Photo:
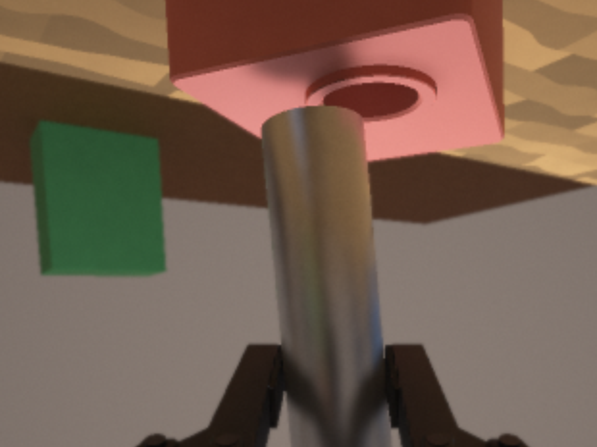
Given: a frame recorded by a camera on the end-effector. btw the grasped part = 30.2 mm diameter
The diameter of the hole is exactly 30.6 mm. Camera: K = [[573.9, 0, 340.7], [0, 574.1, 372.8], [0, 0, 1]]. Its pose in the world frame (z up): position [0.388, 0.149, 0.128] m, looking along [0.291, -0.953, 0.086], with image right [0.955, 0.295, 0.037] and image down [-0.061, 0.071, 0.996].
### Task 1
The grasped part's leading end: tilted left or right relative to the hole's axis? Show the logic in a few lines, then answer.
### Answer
Leading end at (312, 128)
50 mm back along its center line: (328, 298)
If it were straight, that would be at (319, 300)
The difference has a component of 9.1 px right
At about 3.35 px/mm, that's 9.1 / 3.35 = 2.7 mm
Its tail end leans asin(2.7 / 50) = 3° that way, so its leading end points left
So: left
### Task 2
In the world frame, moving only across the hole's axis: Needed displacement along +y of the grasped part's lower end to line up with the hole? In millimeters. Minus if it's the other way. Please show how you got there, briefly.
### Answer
Move right ≈ 18.1 mm, along [0.95, 0.31, 0.00]
Move to the far side ≈ 16.6 mm, along [0.31, -0.95, 0.00]
y: 18.1 × 0.31 + 16.6 × -0.95 = -10.2 mm
So: -10.2
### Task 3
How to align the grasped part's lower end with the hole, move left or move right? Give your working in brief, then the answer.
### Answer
Leading end at (312, 128), hole at (370, 103)
Gap along the axis ≈ 12.1 mm
Pushed straight in, it lands at (310, 84)
Its miss has a component of 59.2 px left
Scale that way ≈ 3.28 px/mm
Offset = 59.2 / 3.28 = 18.0 mm
So: right
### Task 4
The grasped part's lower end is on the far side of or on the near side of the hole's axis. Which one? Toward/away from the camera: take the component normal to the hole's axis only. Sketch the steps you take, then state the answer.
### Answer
Leading end at (312, 128), hole at (370, 103)
Gap along the axis ≈ 12.1 mm
Pushed straight in, it lands at (310, 84)
Its miss has a component of 21.6 px to the near side
Scale that way ≈ 1.3 px/mm
Offset = 21.6 / 1.3 = 16.6 mm
So: near side
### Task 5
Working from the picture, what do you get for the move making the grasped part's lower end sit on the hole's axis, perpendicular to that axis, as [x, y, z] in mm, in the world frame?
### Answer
[22.3, -10.2, 0.0]
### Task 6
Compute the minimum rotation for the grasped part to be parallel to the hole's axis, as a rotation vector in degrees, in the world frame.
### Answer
[4, -2, 0]
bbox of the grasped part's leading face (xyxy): [260, 105, 363, 147]
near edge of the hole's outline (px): (372, 84)
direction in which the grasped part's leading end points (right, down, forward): [-0.09, -1.00, -0.04]
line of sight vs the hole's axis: 70°
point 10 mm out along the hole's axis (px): (371, 136)
